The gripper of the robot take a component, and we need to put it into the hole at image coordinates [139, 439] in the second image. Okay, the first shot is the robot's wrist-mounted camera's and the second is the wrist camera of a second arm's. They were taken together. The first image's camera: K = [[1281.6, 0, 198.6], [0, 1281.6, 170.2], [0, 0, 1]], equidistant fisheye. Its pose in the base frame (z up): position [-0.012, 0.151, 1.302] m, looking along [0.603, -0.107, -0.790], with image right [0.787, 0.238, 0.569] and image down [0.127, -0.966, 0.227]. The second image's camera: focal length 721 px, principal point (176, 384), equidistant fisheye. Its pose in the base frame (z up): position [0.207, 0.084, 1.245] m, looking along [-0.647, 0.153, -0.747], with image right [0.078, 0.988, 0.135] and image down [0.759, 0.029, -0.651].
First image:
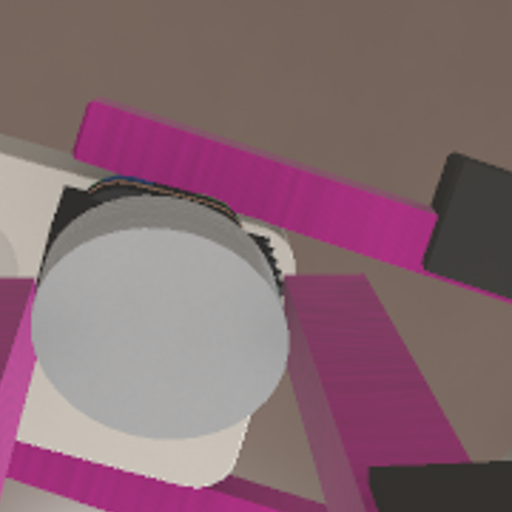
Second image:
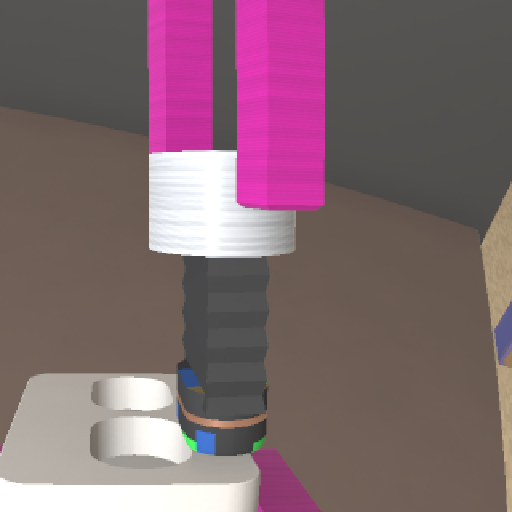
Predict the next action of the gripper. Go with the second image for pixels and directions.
Swing the component's rear end 2.1 degrees right and 2.5 degrees away from the camera, pivoting on its tip. Shift the component 17 mm left and 2 mm toward the camera. Then slide it straight in.

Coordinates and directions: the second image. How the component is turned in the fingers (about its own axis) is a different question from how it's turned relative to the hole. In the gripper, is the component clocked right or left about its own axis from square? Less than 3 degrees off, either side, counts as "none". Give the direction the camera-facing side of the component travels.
Left
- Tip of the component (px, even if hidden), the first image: (159, 230)
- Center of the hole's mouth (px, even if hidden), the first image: (133, 319)
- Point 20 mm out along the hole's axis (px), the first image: (128, 351)
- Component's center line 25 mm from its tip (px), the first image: (159, 269)
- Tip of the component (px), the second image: (219, 430)
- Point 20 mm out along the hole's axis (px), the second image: (141, 346)
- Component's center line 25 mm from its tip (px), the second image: (220, 314)
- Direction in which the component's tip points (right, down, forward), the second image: [0.00, 0.96, 0.29]
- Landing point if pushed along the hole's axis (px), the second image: (218, 439)
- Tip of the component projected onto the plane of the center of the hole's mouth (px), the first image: (159, 228)

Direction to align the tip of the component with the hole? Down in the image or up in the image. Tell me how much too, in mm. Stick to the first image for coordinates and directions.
Down, 16 mm

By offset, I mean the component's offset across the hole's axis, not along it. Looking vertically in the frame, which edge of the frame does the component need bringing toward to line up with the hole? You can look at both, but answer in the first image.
The bottom edge
